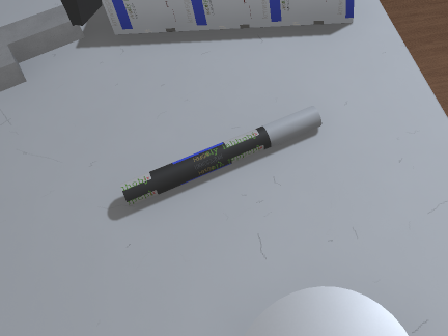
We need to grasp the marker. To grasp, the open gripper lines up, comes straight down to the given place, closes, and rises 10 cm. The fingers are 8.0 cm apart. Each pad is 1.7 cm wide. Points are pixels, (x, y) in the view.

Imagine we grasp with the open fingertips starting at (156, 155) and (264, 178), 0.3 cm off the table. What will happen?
It's held firmly, and lifts cleanly.
